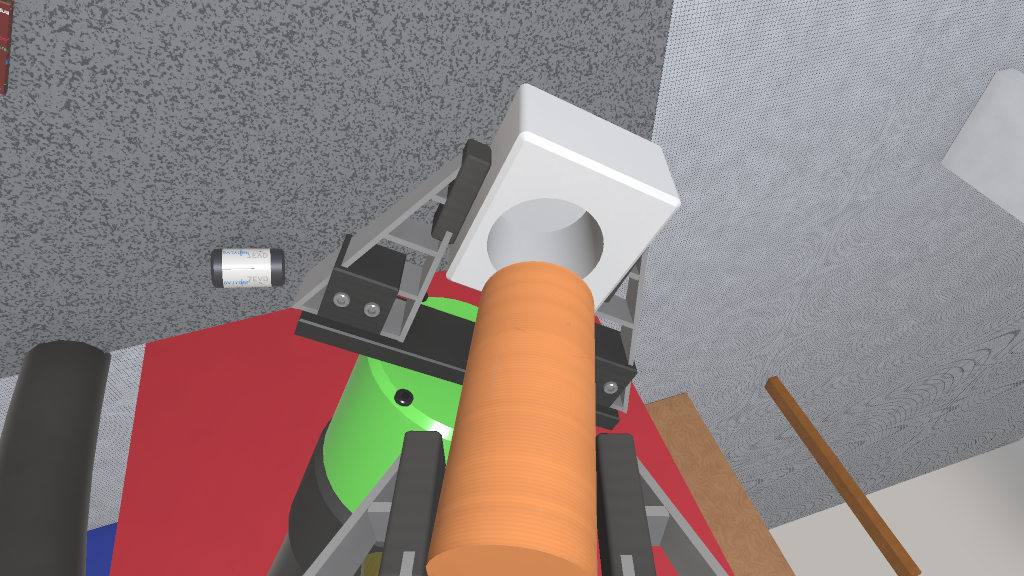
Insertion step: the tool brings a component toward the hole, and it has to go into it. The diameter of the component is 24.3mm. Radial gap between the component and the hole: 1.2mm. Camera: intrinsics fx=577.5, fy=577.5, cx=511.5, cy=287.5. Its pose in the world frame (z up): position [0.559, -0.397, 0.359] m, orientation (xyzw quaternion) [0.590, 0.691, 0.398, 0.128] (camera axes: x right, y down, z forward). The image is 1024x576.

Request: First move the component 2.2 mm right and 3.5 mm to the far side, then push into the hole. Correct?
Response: No. That move goes the wrong way. Tilt the component's tail end 5° right, pivoting on its leading end. Move the component 2.2 mm right and 3.5 mm to the near side. Then slide it straight in.
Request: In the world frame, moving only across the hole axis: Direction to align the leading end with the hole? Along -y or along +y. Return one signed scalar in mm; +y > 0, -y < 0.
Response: +0.9
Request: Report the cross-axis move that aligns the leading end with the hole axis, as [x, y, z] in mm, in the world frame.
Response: [-4.1, 0.9, 0.3]
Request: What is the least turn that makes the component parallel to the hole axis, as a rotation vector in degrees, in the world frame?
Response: [-4, -1, 0]
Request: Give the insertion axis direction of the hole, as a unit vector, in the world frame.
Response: [0.00, 0.32, -0.95]
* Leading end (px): [536, 305]
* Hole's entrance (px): [545, 247]
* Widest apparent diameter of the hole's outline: 117 px
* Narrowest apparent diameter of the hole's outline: 92 px
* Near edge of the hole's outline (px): [543, 198]
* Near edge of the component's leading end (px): [535, 261]
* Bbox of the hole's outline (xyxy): [486, 198, 603, 290]
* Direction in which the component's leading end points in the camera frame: [0.10, -0.67, 0.74]
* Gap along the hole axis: 15.3 mm
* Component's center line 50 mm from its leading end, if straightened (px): [542, 537]
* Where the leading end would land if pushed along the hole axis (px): [535, 259]
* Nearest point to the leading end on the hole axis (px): [547, 292]
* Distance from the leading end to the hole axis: 4.2 mm
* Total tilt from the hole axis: 5°
